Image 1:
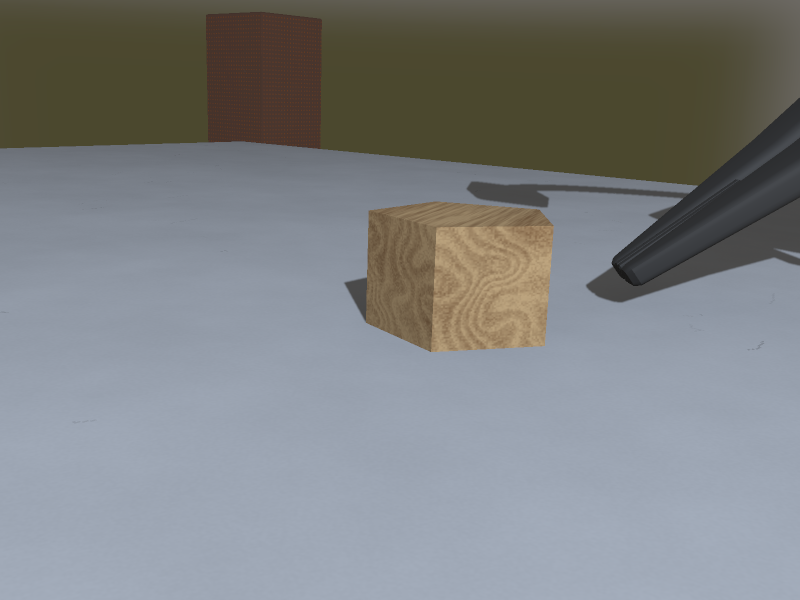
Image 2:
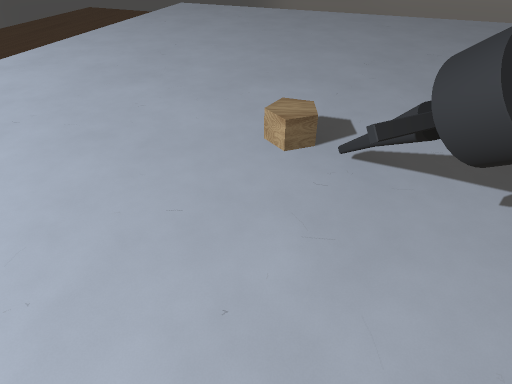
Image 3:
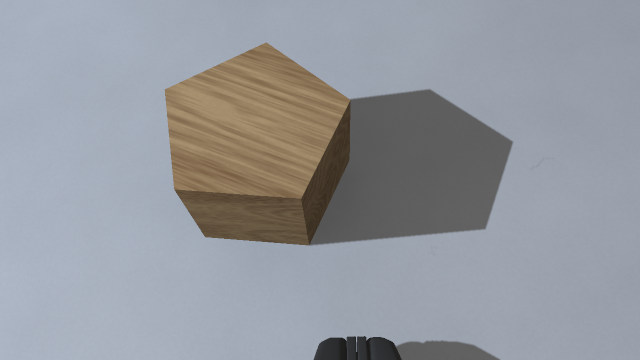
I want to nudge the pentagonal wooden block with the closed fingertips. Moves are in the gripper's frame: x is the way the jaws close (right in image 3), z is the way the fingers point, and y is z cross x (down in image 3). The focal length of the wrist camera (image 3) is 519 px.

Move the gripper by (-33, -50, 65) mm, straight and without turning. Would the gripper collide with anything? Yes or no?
Yes

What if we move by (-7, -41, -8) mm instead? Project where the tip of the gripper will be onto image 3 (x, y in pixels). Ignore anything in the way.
(319, 204)

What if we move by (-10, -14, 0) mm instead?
(311, 299)

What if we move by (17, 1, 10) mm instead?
(423, 321)
